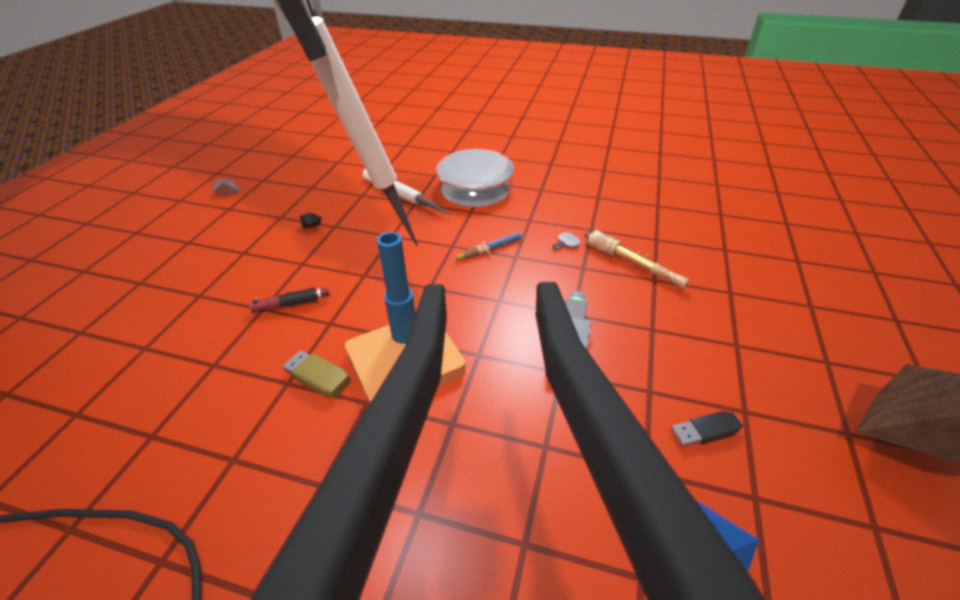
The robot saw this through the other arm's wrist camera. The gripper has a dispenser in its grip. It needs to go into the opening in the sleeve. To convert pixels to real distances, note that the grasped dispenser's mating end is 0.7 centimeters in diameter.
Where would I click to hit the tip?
(417, 245)

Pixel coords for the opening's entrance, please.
(389, 238)

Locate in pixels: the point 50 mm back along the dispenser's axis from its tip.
(379, 168)

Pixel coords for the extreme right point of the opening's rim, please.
(398, 237)

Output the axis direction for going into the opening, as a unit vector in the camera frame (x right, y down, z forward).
[0.01, 0.73, 0.68]

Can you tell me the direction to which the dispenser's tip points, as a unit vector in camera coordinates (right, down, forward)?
[0.28, 0.66, 0.70]

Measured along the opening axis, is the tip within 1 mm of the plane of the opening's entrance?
Yes

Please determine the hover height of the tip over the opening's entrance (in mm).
0.4 mm

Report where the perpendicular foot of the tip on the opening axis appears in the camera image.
(389, 238)

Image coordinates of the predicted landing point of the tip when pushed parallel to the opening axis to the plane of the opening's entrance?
(417, 245)

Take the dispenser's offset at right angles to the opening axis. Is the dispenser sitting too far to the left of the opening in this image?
No

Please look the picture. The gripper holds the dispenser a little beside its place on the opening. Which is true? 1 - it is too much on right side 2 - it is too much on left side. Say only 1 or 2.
1

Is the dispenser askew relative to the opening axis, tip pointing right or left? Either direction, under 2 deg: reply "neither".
Right

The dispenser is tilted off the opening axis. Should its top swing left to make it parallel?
No

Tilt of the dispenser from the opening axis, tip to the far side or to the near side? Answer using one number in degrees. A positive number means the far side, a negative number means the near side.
1

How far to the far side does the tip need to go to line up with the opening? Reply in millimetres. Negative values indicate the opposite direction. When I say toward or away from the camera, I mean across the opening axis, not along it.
10.0
